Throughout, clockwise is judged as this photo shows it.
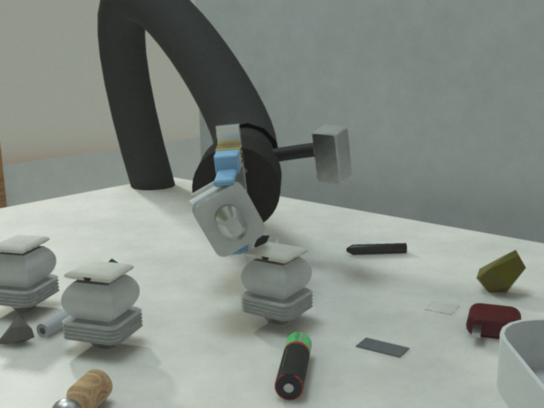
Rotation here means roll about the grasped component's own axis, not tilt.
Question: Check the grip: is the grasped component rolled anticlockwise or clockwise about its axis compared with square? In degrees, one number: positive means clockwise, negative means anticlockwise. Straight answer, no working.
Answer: -20.9
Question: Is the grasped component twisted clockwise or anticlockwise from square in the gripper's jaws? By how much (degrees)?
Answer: Anticlockwise, 20.9°
